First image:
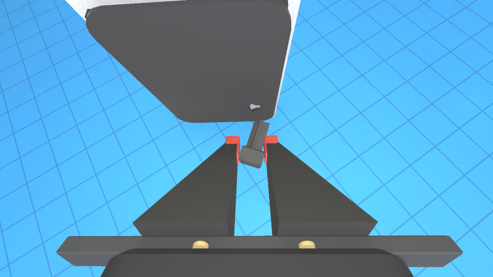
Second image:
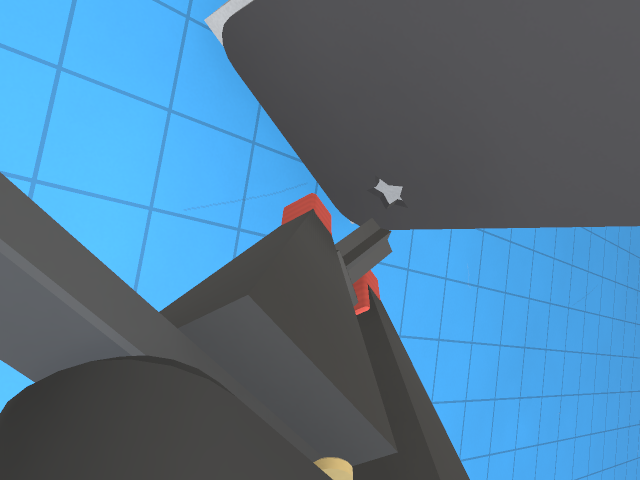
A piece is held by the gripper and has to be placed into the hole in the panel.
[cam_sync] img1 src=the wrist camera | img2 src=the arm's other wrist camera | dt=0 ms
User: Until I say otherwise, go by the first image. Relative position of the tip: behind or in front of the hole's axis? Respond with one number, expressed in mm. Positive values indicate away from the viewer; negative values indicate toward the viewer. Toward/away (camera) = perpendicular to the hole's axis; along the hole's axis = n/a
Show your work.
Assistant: The first image: tip at [262, 123], hole at [254, 108]
The second image: tip at [378, 236], hole at [387, 194]
Let g be the gap along the axis, d the offset away from the first image's camera, and s the offset to the right in the first image
s ≈ 5.1 mm
In the first image it looks 9.8 mm out along the axis: 0.9 g + 0.44 d - 0.01 s = 9.8
In the second image it looks 4.2 mm across the axis (right is positive): -0.58 d + 0.82 s = 4.2
Solving: g = 11.0 mm, d = 0.0 mm
=> 0.0
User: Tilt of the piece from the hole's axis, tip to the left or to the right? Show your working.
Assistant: Tip at [262, 123]
20 mm back along its center line: [253, 152]
If it were straight, that would be at [263, 153]
The difference has a component of 10.3 px to the left
At about 1.63 px/mm, that's 10.3 / 1.63 = 6.3 mm
Its rear end leans asin(6.3 / 20) = 18° that way, so its tip points to the right
=> Right
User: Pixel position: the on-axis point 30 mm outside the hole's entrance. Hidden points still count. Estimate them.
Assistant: [255, 152]
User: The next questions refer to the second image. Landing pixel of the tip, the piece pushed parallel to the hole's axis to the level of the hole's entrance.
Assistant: [396, 207]
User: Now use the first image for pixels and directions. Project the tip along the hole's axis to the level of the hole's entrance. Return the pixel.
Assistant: [262, 107]
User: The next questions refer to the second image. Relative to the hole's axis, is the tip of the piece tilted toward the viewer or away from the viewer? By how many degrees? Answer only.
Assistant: Away, 11 deg
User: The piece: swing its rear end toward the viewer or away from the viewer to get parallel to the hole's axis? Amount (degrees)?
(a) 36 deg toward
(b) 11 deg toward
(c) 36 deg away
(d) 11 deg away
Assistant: d
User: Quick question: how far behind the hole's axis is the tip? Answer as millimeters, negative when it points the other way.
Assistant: 2.9
